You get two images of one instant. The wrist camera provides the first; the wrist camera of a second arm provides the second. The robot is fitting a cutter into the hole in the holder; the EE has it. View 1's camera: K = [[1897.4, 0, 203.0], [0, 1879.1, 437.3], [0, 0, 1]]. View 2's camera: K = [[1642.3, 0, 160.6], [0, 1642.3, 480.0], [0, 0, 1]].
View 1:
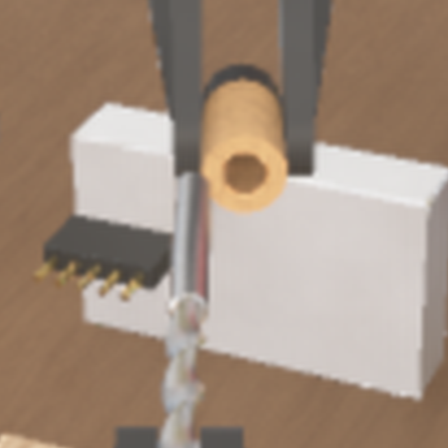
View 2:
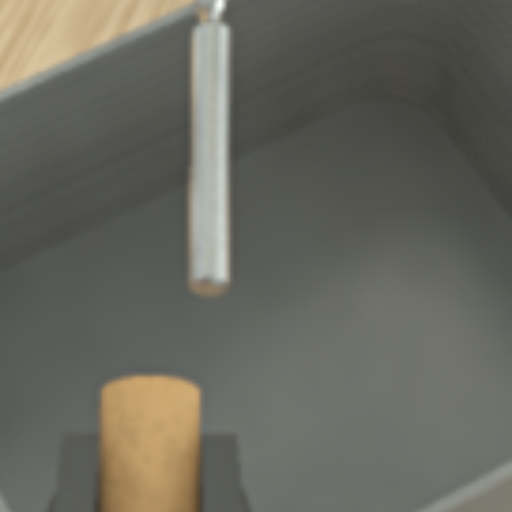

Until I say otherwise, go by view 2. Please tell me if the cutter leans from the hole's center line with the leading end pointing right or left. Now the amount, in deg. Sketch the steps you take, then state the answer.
Leading end at [209, 289]
30 mm back along its center line: [211, 35]
If it were straight, that would be at [206, 35]
The difference has a component of 5.0 px right
At about 9.2 px/mm, that's 5.0 / 9.2 = 0.5 mm
Its tail end leans asin(0.5 / 30) = 1° that way, so its leading end points left
Answer: left, 1°
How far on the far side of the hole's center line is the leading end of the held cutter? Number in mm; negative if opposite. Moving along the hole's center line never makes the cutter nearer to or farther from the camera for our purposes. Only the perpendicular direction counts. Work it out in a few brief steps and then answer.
View 2: leading end at [209, 289], hole at [150, 393]
View 1: leading end at [193, 186], hole at [245, 175]
Let g be the gap along the axis, d the offset away from view 2's camera, and s the offset to the right in view 2
s ≈ 6.2 mm
In view 2 it looks 10.8 mm out along the axis: 0.94 g - 0.35 d + 0.01 s = 10.8
In view 1 it looks 1.0 mm out along the axis: 0.41 g + 0.91 d - 0.06 s = 1.0
Solving: g = 10.3 mm, d = -3.1 mm
Answer: -3.1
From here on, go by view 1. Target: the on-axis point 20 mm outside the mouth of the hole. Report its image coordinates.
[248, 248]
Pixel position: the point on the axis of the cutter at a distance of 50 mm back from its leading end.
[183, 411]
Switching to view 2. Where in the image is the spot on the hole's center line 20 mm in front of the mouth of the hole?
[150, 218]
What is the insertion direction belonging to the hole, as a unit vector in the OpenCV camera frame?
[0.00, 0.95, -0.30]
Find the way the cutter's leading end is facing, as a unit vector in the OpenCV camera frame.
[-0.02, 0.95, -0.30]
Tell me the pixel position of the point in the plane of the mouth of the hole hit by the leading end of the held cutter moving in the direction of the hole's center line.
[210, 382]
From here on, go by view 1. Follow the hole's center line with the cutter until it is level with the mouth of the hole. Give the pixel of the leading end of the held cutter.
[193, 151]
